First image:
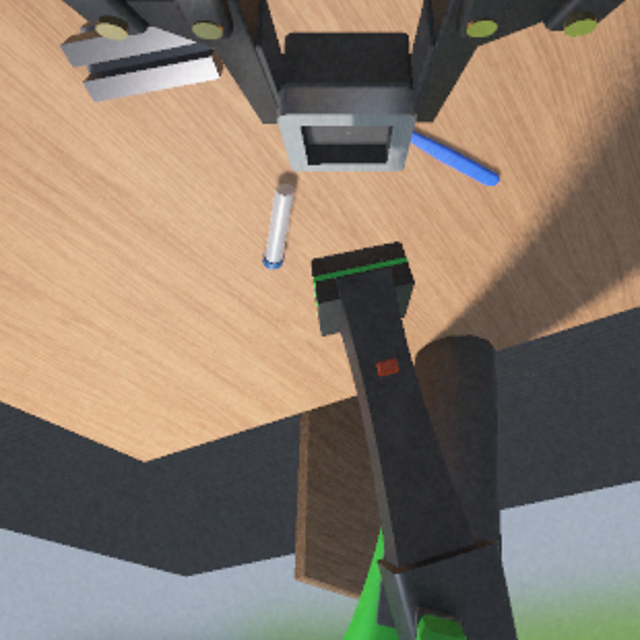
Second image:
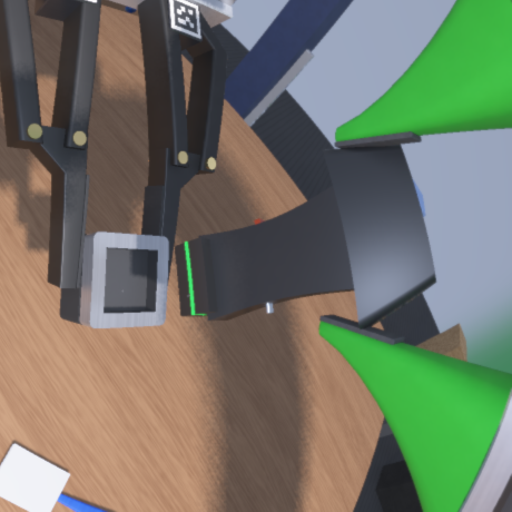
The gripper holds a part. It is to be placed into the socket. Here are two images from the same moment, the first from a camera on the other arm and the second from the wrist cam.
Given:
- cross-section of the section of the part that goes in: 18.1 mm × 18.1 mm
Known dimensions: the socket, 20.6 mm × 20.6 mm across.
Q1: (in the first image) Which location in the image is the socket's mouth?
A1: (347, 146)
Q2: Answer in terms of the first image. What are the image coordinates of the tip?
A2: (354, 269)
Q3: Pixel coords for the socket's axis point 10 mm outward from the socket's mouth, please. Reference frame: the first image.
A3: (346, 185)
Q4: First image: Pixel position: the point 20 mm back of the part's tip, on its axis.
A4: (381, 373)
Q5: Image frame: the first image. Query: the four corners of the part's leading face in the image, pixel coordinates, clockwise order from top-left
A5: (312, 258), (398, 241), (391, 278), (316, 294)
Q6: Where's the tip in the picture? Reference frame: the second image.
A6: (196, 283)
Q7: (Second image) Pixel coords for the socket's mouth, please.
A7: (132, 280)
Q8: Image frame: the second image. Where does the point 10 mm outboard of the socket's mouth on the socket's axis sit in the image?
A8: (150, 281)
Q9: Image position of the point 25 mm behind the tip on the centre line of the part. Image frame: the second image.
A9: (279, 260)
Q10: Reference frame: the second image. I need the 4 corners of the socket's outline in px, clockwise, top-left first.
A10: (106, 247), (158, 250), (155, 311), (103, 313)
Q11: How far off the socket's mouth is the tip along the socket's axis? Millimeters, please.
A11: 28.6 mm
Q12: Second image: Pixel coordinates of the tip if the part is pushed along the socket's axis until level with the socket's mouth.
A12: (136, 280)
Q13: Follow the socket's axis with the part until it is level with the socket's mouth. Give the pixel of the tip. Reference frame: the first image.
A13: (354, 146)
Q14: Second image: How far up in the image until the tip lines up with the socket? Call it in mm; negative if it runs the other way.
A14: -0.1
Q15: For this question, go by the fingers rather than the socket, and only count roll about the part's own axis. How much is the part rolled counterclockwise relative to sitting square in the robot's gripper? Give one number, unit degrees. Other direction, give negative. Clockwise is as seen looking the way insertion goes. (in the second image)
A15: -7.2
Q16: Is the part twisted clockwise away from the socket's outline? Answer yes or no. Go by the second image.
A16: Yes
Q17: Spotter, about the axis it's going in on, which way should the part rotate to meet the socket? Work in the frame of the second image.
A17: Counterclockwise
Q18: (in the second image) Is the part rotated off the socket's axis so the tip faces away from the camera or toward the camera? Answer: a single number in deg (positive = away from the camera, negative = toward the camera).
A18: -13.1
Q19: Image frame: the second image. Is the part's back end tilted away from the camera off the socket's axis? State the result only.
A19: Yes
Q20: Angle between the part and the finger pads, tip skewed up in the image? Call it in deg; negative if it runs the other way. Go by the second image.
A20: -21.1
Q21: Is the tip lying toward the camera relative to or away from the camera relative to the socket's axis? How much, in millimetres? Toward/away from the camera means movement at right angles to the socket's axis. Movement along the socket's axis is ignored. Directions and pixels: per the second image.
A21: 1.7 mm away
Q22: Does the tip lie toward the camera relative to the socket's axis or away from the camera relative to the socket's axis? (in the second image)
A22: Away
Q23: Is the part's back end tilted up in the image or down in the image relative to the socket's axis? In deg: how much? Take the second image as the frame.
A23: 12.8 degrees up
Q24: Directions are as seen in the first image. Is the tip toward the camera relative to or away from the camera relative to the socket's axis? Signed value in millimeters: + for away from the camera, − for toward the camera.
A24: 0.0
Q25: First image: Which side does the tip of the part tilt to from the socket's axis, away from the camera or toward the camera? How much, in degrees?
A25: 12.8 degrees away
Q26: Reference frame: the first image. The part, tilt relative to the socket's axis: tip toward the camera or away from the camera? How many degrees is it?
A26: 12.8 degrees away
